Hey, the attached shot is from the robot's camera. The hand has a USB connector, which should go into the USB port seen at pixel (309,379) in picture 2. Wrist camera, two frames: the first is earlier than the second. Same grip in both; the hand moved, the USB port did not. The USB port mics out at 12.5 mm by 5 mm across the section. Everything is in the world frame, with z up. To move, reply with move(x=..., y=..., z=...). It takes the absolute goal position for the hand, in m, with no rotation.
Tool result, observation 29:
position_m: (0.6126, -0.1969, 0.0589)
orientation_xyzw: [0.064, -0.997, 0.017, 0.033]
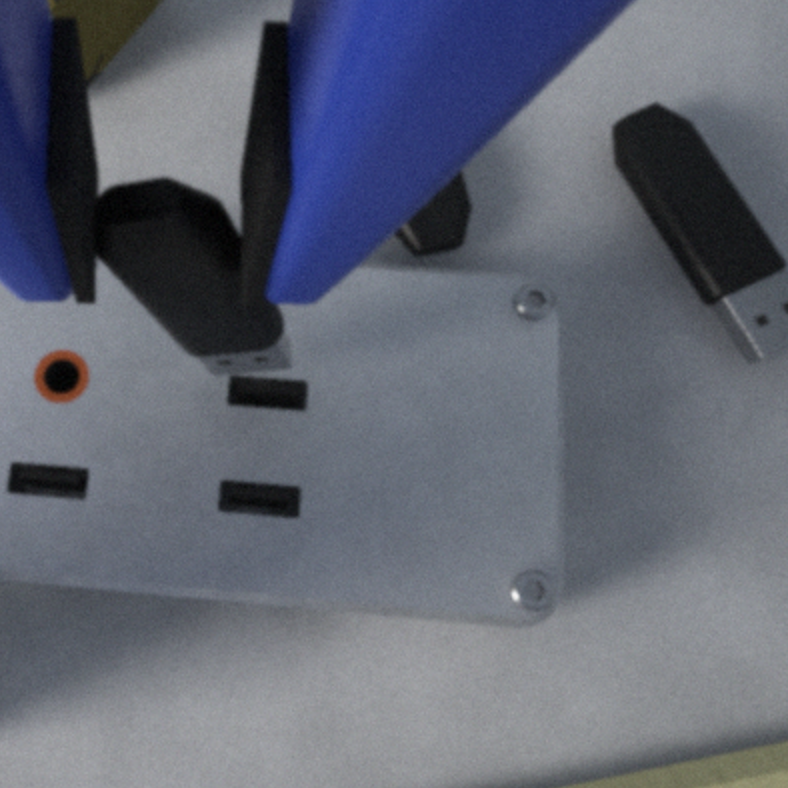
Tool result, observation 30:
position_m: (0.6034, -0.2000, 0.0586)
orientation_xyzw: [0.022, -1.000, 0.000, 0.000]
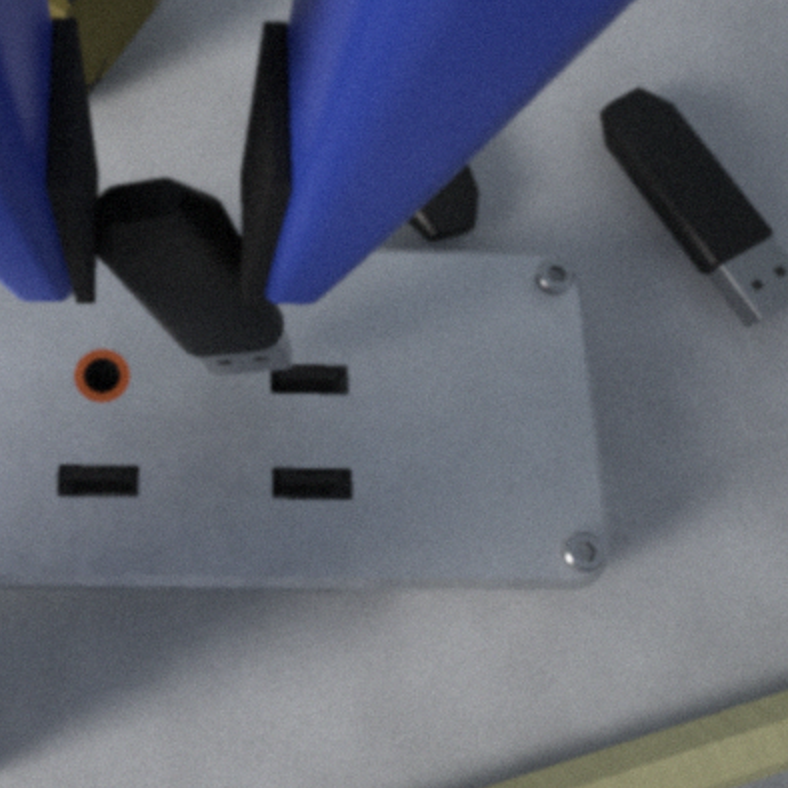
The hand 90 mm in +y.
move(x=0.6034, y=-0.1100, z=0.0586)
